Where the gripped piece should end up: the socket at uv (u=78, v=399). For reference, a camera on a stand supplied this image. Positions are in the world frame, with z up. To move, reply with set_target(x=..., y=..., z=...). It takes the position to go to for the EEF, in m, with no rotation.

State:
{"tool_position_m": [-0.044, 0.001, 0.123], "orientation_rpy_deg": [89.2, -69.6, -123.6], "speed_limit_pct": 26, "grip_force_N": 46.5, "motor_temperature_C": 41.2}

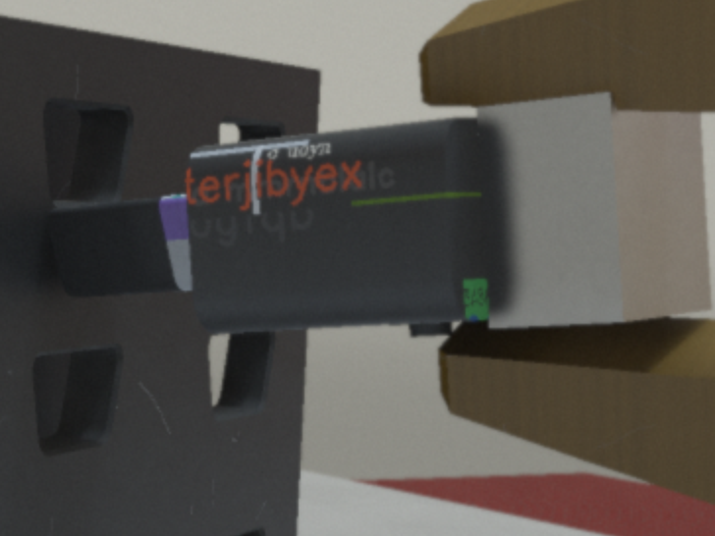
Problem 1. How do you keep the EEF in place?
set_target(x=-0.044, y=0.001, z=0.123)
